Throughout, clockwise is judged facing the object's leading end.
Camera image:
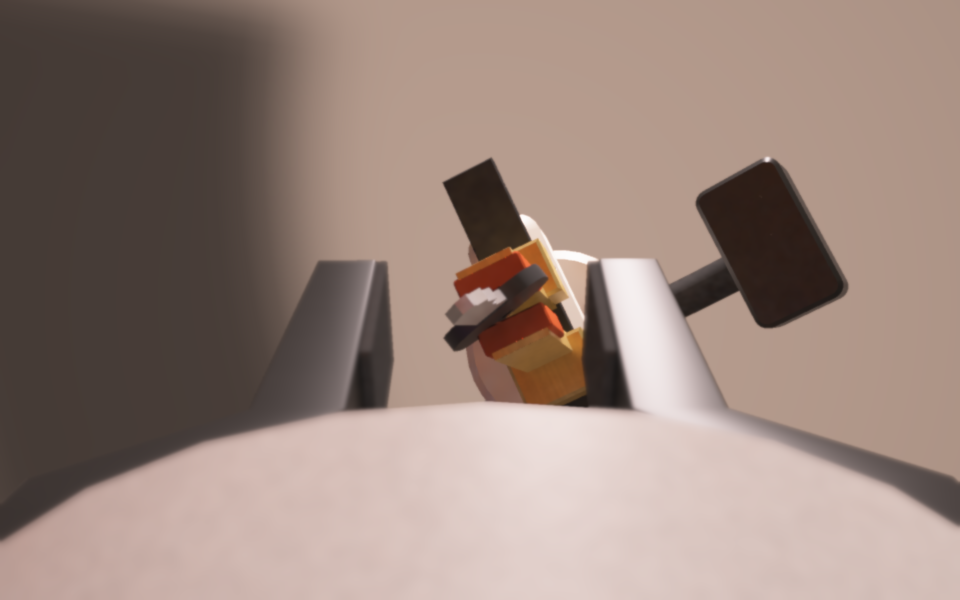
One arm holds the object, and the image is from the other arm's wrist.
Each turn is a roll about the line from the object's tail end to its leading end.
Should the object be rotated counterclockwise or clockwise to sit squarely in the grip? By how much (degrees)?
14° clockwise
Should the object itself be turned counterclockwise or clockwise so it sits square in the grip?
Clockwise
